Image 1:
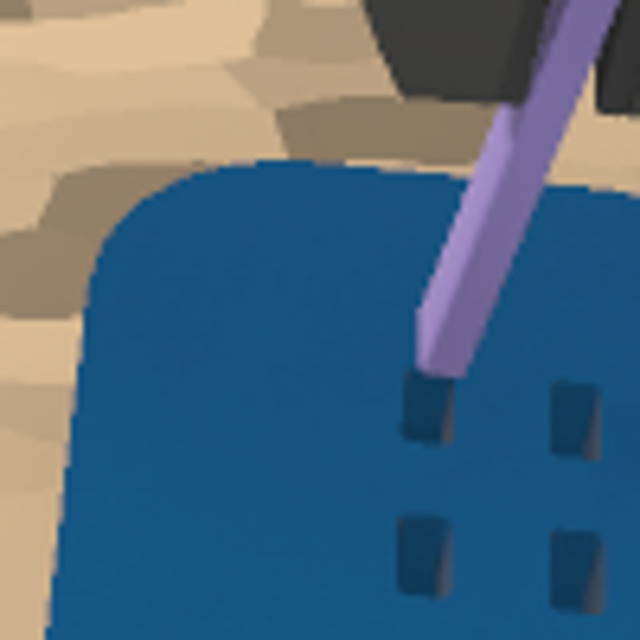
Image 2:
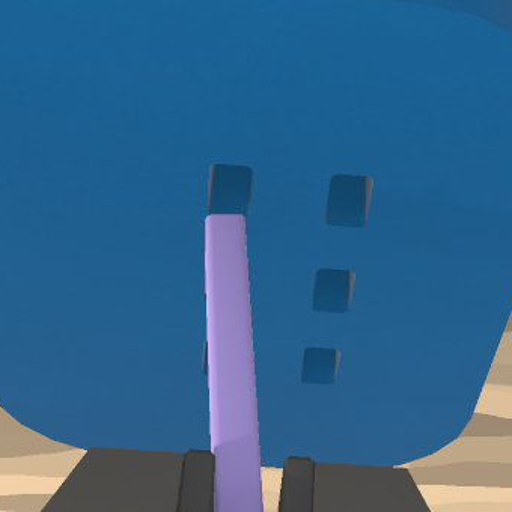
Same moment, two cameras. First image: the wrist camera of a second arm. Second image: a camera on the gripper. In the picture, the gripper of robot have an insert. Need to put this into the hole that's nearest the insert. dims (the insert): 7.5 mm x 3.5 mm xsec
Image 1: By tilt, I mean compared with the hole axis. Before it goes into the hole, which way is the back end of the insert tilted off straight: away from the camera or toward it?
The back end is tilted 4° away from the camera.
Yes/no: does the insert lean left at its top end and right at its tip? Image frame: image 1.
no
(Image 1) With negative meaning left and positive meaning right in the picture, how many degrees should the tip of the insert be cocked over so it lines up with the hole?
7°
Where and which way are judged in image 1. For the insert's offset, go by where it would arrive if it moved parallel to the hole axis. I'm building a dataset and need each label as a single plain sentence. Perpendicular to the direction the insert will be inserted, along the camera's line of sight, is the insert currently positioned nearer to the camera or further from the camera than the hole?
It is positioned further from the camera.
